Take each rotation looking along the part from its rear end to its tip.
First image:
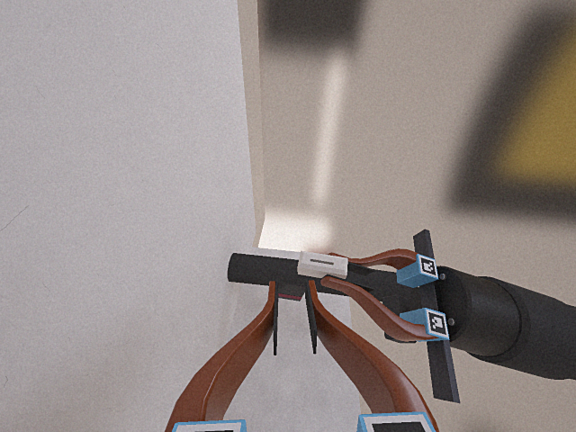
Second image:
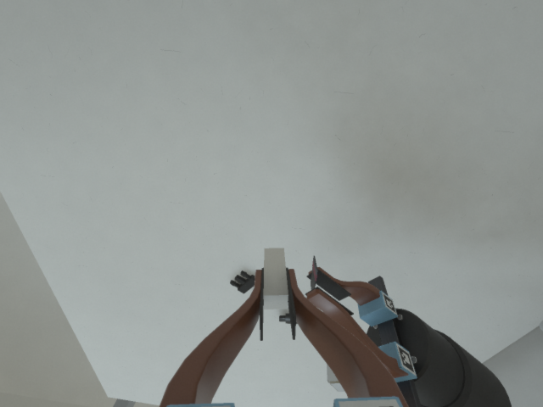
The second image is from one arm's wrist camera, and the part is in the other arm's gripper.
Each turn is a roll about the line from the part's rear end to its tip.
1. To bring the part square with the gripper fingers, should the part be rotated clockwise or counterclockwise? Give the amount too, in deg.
counterclockwise, 8.9°
